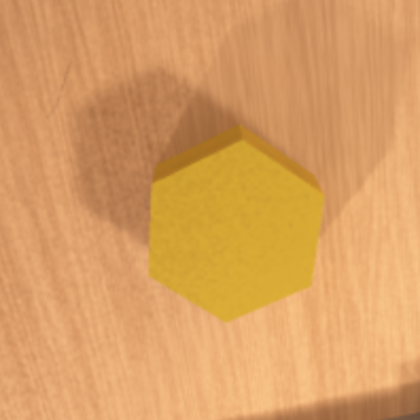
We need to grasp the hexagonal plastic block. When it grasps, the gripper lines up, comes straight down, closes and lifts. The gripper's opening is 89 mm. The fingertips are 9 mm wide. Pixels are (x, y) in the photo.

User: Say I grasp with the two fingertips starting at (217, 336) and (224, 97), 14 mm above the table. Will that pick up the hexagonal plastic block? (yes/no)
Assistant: yes
